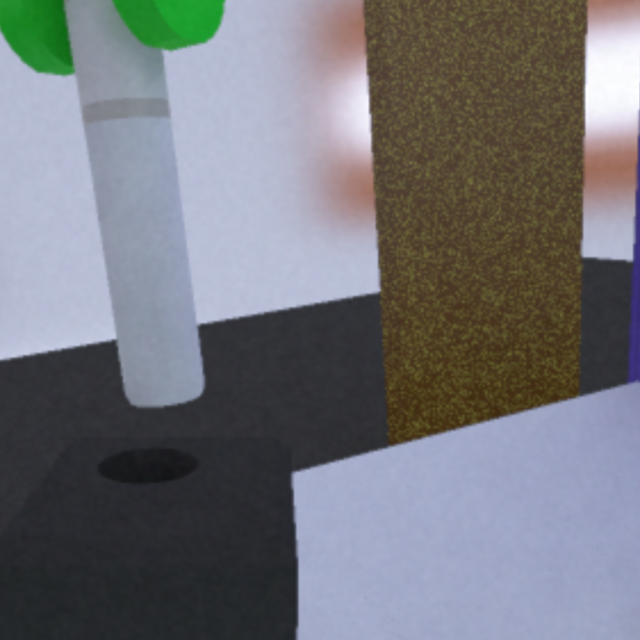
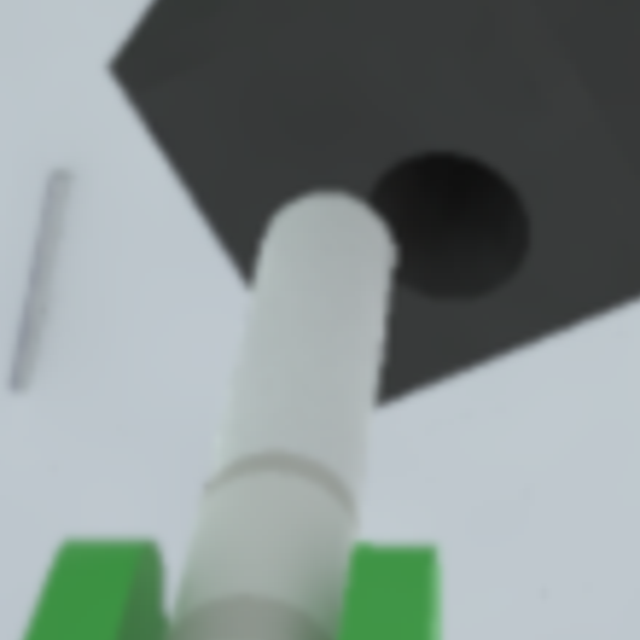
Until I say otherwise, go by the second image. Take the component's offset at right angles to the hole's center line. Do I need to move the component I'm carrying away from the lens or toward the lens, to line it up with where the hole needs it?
I need to move it away from the lens.
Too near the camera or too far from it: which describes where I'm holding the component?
Too near the camera.
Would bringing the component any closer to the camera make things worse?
Yes
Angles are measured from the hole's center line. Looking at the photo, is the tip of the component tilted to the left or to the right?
To the left.
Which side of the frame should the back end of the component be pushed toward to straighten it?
Left
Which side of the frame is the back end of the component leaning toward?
Right
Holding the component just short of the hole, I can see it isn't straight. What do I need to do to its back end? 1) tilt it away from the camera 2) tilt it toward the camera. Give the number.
1
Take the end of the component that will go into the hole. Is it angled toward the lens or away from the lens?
Away from the lens
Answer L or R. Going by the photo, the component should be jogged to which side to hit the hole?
R
